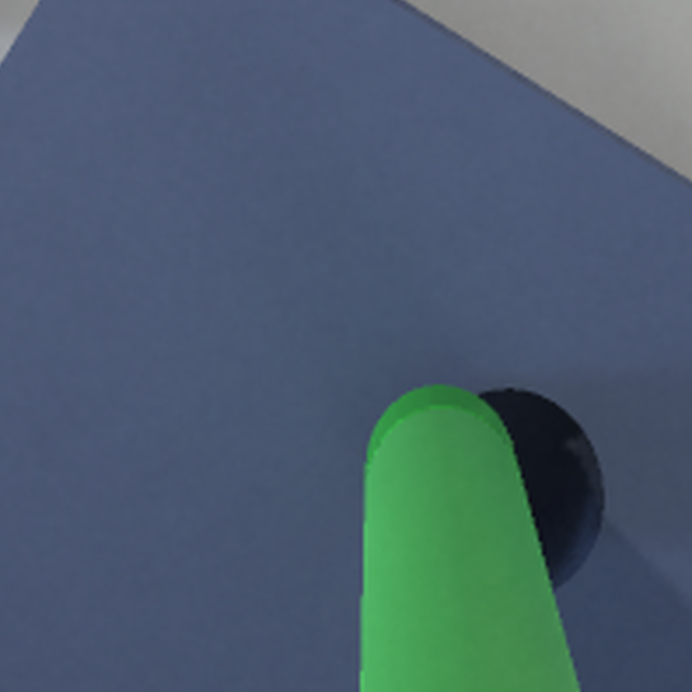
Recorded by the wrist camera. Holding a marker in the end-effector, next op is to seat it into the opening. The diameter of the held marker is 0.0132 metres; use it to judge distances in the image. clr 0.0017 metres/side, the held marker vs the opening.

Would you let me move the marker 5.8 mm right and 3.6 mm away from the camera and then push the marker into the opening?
Yes. It's already straight, so go ahead.
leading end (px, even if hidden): (440, 465)
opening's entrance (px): (511, 492)
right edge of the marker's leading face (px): (502, 454)
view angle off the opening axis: 16°
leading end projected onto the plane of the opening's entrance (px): (439, 459)
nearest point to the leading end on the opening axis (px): (512, 499)
